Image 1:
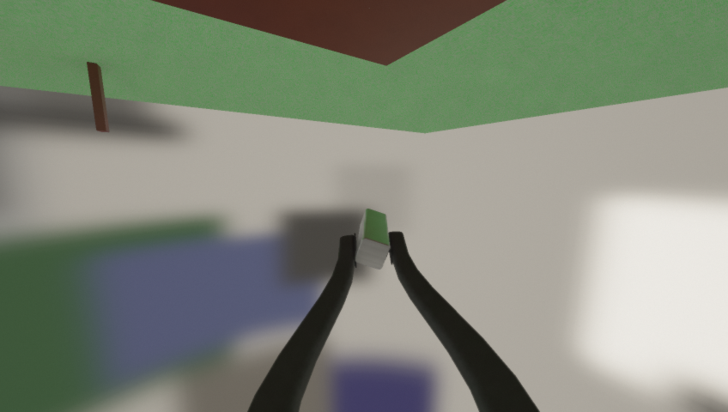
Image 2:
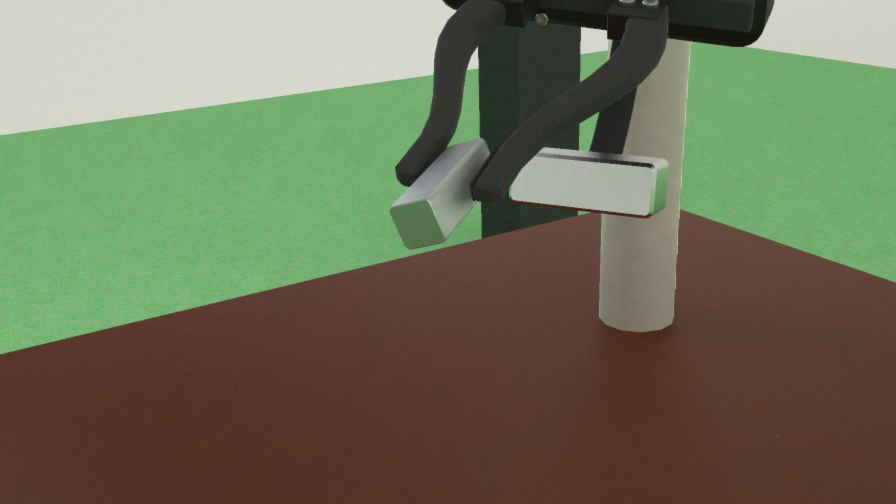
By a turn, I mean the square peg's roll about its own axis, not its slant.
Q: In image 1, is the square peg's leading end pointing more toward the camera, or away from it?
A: away
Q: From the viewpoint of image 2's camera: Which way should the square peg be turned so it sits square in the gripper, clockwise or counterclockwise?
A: clockwise
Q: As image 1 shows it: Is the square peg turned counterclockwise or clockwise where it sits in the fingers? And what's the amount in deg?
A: clockwise, 23°
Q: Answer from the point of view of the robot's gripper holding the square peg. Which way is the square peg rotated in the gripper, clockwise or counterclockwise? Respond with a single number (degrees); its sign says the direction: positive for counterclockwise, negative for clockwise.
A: -23
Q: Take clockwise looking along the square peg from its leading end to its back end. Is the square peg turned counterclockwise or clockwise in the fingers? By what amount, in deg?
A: counterclockwise, 23°
